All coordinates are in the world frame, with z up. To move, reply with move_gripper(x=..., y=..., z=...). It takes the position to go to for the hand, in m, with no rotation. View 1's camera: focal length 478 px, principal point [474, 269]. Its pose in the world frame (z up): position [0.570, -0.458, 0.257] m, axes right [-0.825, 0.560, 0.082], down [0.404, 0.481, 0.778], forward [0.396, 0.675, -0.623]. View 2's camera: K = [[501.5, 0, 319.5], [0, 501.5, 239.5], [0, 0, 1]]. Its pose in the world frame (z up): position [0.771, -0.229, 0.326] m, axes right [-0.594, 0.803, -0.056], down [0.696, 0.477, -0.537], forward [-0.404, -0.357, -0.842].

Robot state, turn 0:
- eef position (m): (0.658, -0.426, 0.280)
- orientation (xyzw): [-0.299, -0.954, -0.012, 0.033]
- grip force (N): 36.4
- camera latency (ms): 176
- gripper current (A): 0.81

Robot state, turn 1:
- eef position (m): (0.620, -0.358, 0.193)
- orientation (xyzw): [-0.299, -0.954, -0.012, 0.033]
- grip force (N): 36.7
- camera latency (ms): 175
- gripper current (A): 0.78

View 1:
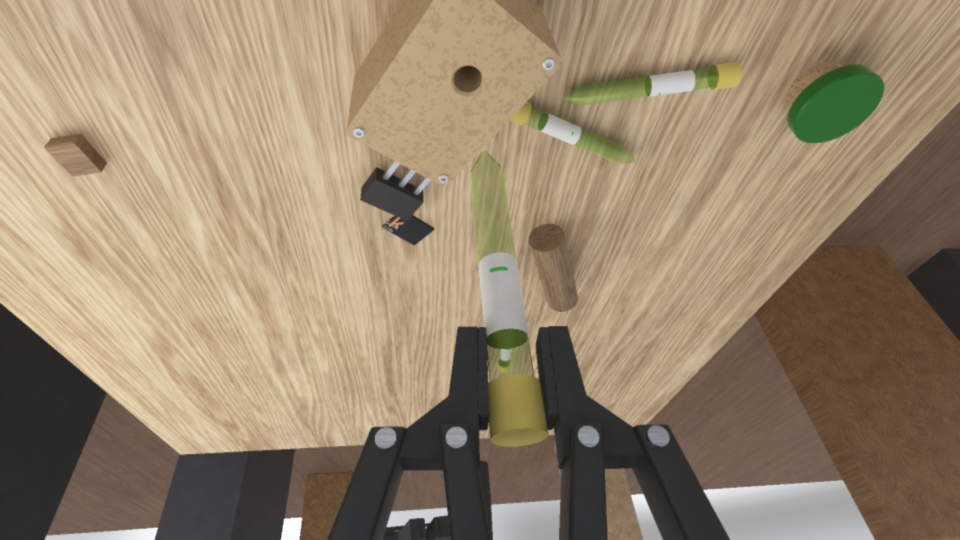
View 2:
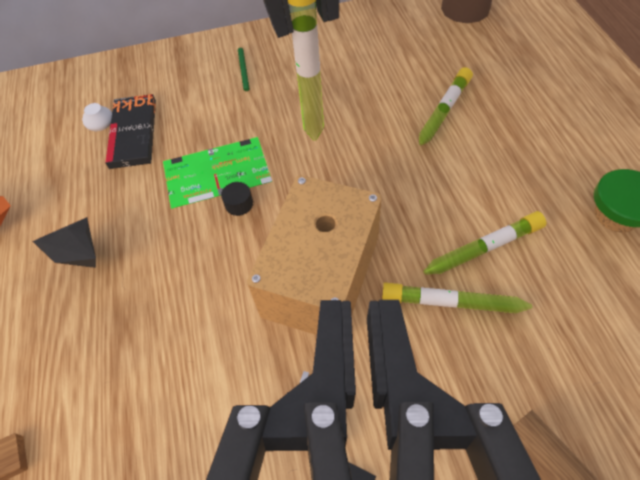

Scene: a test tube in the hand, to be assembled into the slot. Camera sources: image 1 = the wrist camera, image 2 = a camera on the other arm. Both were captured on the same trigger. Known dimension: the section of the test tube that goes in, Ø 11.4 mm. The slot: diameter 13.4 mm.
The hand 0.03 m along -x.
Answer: move_gripper(x=0.590, y=-0.358, z=0.193)
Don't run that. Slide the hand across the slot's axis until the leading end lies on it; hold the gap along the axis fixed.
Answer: move_gripper(x=0.627, y=-0.349, z=0.193)
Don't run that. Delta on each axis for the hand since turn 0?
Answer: (-0.038, 0.068, -0.087)
